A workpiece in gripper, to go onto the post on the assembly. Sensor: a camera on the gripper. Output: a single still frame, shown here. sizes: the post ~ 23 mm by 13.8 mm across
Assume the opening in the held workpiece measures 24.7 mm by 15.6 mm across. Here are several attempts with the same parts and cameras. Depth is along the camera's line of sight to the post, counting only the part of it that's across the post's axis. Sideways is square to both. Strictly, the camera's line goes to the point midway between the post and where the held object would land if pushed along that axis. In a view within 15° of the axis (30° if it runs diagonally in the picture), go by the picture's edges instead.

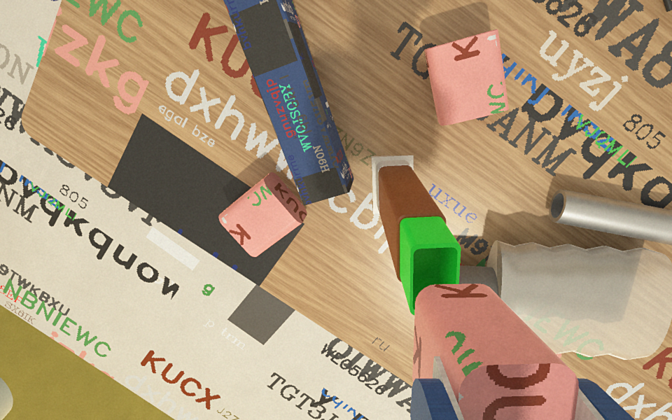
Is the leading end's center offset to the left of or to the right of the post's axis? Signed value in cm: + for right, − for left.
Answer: -0.2
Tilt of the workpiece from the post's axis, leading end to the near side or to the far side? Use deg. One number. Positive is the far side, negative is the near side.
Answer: 6
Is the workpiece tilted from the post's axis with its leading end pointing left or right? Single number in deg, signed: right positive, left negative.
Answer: -5
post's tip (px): (434,280)
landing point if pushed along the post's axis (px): (434,293)
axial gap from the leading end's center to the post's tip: 2.0 cm

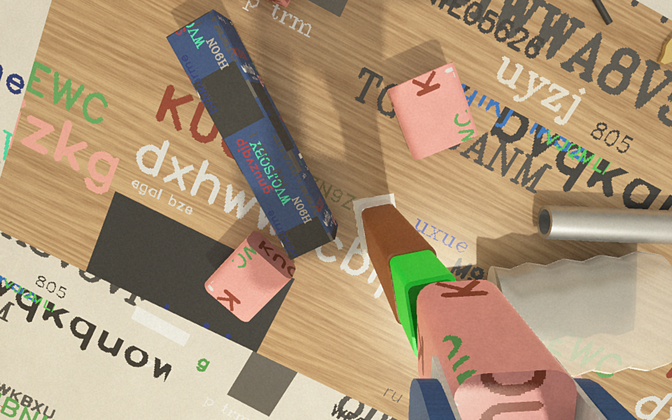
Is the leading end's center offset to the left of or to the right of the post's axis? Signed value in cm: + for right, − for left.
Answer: 0.2
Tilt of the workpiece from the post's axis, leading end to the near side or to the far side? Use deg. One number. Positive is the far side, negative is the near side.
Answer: 0
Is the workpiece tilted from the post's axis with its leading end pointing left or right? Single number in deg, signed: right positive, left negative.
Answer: 5
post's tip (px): (434,317)
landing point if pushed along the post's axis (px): (441,311)
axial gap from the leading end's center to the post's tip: 1.2 cm

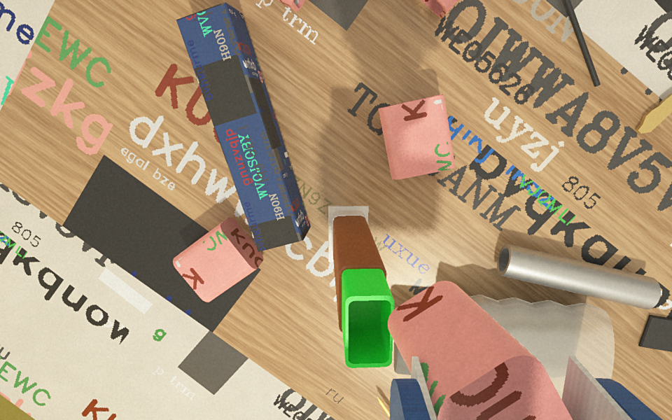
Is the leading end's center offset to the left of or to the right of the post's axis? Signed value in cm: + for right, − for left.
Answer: 1.7
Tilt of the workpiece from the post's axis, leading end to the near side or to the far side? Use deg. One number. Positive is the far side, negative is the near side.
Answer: 1
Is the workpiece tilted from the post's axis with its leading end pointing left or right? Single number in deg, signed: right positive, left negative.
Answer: -6
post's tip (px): (369,332)
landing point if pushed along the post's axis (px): (423,303)
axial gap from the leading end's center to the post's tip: 1.9 cm

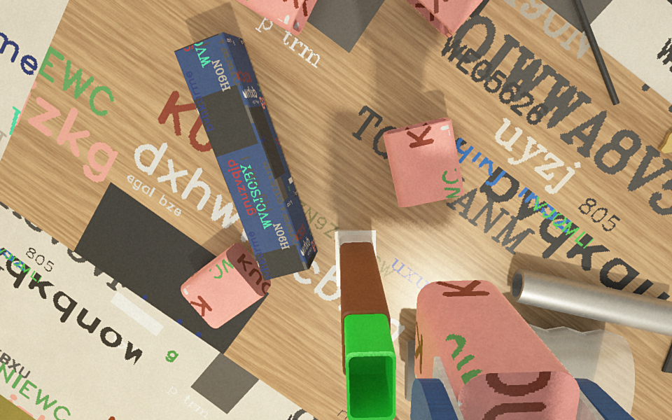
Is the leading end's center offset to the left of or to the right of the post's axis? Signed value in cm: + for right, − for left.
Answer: 2.4
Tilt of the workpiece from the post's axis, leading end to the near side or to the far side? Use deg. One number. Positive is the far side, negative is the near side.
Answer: 0
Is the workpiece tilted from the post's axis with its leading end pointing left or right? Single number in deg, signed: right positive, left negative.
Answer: -1
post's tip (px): (371,387)
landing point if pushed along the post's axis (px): (443,310)
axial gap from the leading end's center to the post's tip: 1.1 cm

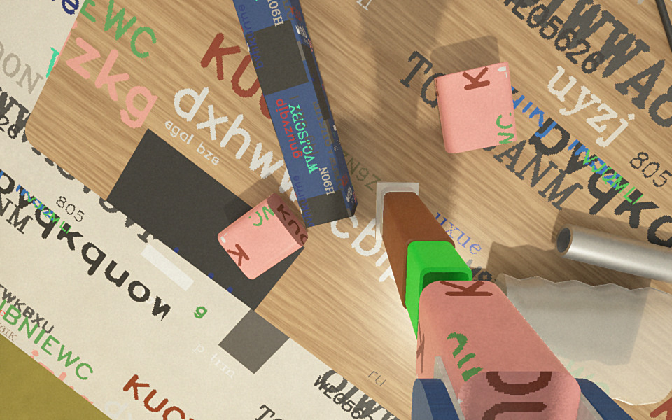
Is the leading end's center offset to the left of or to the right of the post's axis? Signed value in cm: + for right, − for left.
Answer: 0.0
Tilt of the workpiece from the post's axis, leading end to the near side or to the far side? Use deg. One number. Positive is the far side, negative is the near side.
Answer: 0
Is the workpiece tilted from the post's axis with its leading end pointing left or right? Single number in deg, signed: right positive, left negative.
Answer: 0
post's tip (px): (443,306)
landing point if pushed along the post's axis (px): (443,306)
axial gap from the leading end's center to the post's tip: 1.3 cm

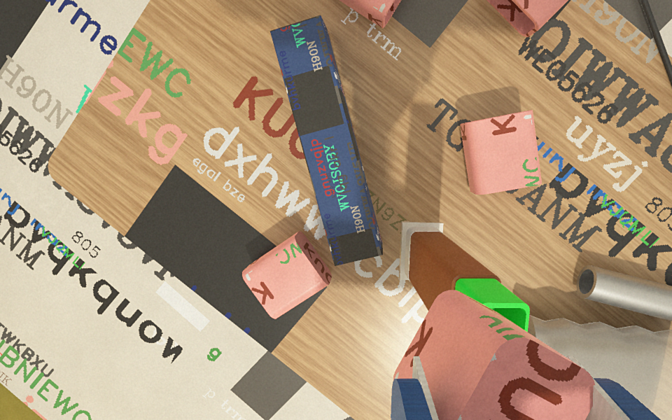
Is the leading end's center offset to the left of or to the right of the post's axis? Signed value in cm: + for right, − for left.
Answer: -1.2
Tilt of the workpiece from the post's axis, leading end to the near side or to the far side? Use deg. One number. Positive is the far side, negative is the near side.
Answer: 4
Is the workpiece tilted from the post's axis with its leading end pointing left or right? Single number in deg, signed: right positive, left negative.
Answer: -6
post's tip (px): (501,343)
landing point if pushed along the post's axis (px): (436,331)
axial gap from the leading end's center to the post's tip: 1.1 cm

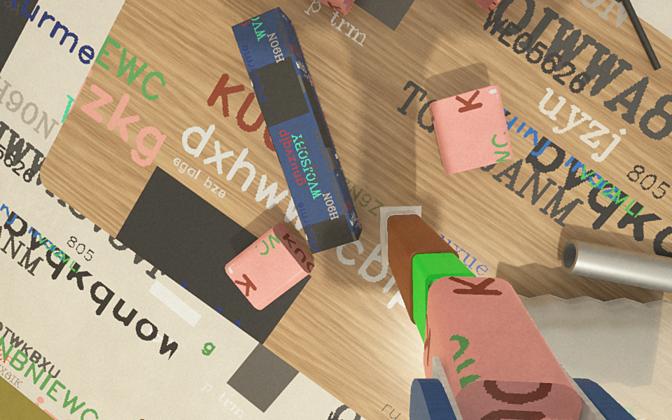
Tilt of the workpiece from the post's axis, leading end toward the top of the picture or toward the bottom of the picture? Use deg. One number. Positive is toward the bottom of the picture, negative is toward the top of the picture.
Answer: -11
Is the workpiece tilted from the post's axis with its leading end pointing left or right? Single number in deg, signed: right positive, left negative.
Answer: 4
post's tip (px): (451,314)
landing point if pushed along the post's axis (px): (451,306)
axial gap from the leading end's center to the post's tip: 1.3 cm

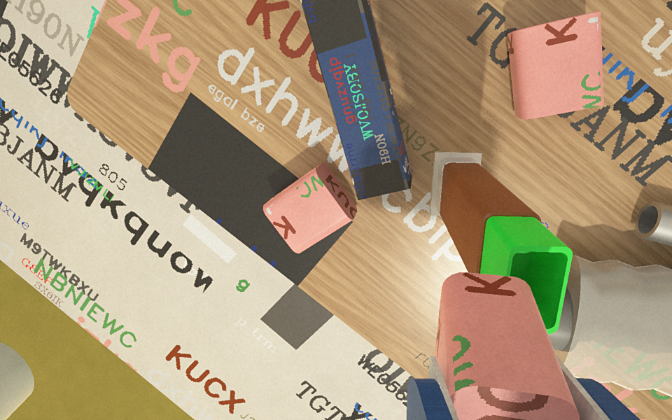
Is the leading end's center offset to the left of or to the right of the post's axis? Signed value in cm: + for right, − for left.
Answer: -1.5
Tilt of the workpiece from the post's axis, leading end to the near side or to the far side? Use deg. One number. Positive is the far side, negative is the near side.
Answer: -1
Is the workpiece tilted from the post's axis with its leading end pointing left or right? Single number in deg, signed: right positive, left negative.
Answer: 9
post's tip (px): (534,291)
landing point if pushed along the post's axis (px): (477,317)
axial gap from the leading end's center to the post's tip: 0.3 cm
